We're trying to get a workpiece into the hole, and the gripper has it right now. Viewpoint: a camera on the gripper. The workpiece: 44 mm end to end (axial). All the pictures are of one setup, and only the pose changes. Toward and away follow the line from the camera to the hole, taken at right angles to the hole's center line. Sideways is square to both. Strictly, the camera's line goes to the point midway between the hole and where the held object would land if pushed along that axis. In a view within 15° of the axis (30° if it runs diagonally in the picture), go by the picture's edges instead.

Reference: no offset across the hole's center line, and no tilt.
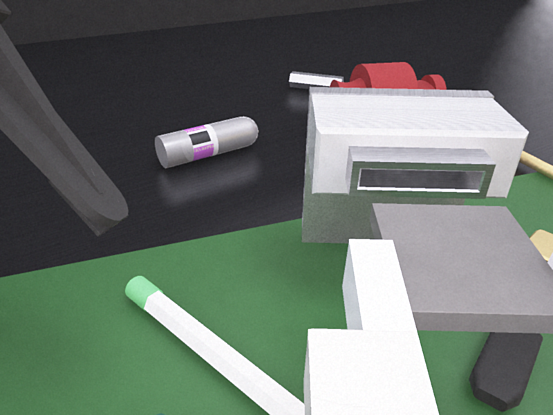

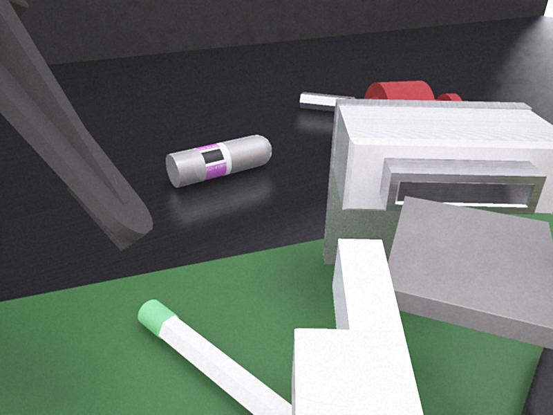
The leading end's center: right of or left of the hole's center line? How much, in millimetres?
Left, 2 mm
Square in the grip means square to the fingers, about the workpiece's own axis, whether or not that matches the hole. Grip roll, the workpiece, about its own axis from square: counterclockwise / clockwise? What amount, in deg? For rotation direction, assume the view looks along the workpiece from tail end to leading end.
0°
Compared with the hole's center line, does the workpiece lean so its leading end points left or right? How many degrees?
Right, 16°
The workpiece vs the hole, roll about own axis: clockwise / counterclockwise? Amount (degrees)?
0°
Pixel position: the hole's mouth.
[464, 194]

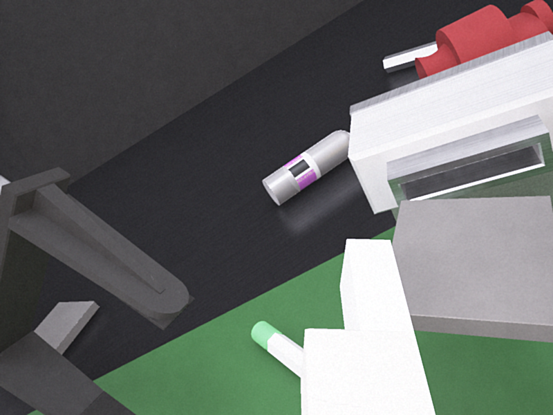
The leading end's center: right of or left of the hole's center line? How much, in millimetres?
Left, 2 mm
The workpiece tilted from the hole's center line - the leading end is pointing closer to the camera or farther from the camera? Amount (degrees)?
0°
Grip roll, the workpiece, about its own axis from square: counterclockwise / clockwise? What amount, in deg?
Counterclockwise, 19°
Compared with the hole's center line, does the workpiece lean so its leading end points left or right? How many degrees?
Right, 10°
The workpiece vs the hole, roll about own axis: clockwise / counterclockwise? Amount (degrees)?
Clockwise, 10°
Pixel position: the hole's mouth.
[468, 175]

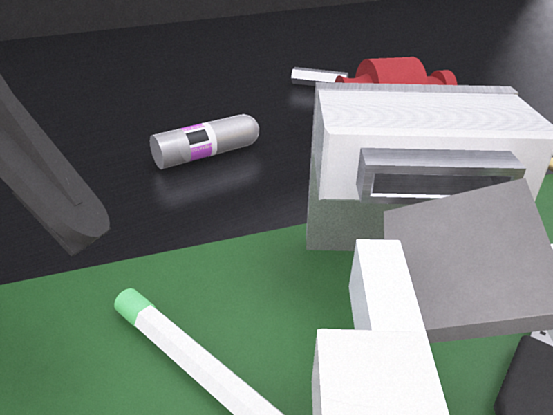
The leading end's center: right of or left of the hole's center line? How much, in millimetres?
Right, 1 mm
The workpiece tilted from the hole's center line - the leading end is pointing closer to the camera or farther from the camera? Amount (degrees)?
Closer, 3°
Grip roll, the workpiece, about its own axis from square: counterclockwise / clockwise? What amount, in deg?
Counterclockwise, 28°
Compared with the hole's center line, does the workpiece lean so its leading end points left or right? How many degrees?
Right, 12°
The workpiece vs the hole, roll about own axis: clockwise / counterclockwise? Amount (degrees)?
Counterclockwise, 27°
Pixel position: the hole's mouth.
[441, 186]

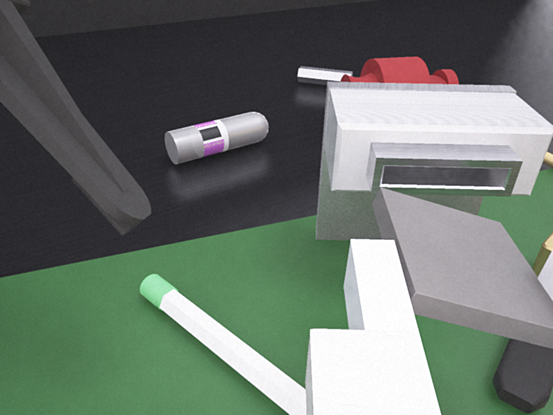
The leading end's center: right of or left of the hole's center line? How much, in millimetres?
Left, 7 mm
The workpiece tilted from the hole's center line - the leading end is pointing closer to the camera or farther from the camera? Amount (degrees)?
0°
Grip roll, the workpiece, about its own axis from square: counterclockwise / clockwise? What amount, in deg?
Clockwise, 17°
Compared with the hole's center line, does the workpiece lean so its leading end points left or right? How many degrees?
0°
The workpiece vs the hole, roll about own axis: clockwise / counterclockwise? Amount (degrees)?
Clockwise, 17°
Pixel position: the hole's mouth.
[445, 177]

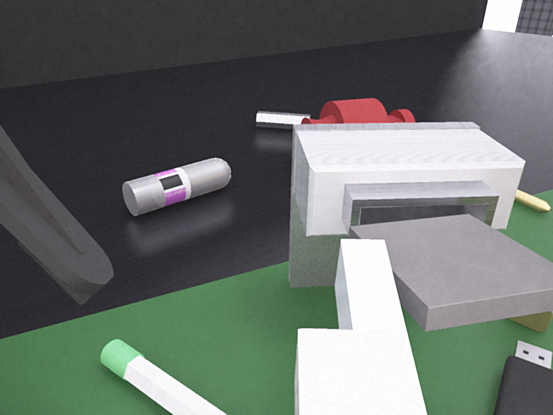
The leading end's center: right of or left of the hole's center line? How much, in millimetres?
Left, 6 mm
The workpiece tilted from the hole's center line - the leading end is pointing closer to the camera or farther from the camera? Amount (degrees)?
Farther, 1°
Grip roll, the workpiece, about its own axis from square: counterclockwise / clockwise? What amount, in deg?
Counterclockwise, 2°
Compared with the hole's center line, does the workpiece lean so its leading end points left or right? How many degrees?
Left, 11°
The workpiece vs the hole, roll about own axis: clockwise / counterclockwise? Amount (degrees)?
0°
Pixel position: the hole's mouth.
[423, 216]

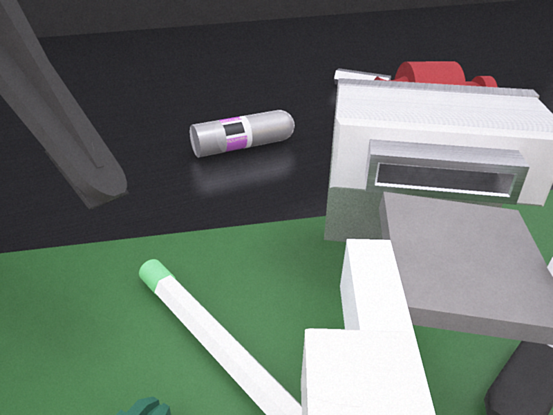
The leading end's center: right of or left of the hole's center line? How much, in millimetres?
Left, 2 mm
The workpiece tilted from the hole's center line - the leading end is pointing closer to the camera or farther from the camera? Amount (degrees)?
Closer, 5°
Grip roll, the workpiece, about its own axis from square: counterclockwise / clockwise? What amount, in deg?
Clockwise, 5°
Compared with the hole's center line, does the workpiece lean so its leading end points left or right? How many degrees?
Left, 1°
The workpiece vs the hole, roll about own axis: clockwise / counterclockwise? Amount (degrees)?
Clockwise, 5°
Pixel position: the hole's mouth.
[443, 179]
